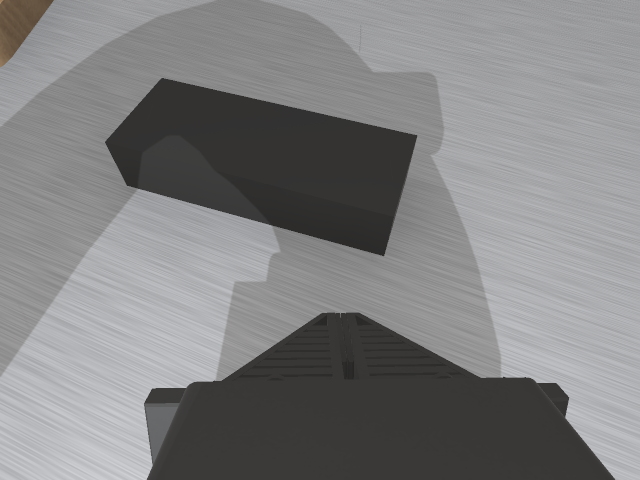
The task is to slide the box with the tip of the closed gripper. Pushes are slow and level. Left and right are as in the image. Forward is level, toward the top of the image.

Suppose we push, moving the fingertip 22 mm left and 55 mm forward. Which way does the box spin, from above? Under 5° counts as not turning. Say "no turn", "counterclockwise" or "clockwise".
counterclockwise

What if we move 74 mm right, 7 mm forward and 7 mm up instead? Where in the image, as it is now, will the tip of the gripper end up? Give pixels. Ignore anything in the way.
(566, 298)

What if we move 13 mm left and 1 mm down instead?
(300, 325)
